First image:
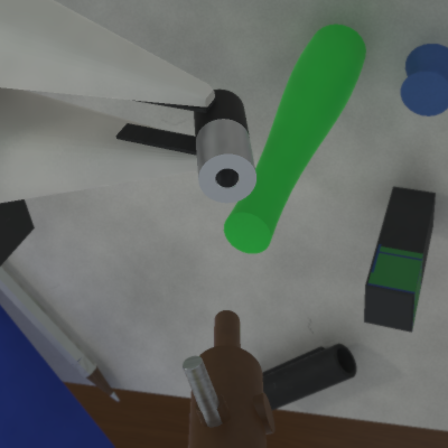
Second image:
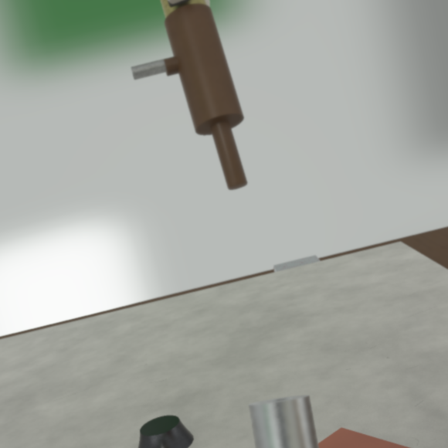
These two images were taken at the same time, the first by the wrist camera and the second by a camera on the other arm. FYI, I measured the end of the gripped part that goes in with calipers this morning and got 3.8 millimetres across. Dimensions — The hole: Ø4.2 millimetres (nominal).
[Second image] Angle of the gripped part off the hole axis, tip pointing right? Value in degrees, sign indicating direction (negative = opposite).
7

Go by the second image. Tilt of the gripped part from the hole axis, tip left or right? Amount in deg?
Right, 7 degrees

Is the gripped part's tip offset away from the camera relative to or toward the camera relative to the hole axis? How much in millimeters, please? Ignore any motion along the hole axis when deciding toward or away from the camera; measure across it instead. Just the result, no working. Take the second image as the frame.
Toward, 2.6 mm

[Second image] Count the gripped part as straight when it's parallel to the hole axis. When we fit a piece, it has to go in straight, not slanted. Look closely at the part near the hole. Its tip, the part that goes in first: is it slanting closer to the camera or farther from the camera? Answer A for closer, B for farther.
B

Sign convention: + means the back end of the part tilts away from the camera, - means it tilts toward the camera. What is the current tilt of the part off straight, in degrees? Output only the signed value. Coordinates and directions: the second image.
-3

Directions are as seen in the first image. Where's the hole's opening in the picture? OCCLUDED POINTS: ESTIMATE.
[227, 178]

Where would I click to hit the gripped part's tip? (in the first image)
[227, 320]

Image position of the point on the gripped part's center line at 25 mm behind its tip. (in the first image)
[227, 440]

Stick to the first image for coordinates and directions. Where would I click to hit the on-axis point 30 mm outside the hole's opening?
[240, 281]

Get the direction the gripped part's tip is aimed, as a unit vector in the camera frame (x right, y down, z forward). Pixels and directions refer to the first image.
[0.13, -0.32, 0.94]

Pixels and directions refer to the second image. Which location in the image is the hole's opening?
[278, 399]

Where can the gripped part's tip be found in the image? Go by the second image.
[237, 186]

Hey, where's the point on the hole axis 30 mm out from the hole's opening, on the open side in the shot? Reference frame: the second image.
[250, 236]

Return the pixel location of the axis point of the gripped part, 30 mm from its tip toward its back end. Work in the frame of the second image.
[194, 41]

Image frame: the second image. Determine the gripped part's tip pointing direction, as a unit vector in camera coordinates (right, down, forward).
[0.27, 0.95, -0.16]

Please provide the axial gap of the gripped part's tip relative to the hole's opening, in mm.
39.2 mm

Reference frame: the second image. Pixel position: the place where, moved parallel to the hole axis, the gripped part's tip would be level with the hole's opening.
[274, 401]

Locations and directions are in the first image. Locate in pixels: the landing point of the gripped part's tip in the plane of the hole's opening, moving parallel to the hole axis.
[212, 178]

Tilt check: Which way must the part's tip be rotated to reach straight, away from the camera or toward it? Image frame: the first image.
The tip must be rotated 6° toward the camera.

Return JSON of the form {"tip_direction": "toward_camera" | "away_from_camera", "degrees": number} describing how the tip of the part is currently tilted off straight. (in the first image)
{"tip_direction": "away_from_camera", "degrees": 6}

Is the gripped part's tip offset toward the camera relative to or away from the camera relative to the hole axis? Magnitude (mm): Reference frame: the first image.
Toward, 0.5 mm

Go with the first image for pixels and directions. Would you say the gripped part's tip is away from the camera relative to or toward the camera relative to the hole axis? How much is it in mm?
Toward, 0.5 mm
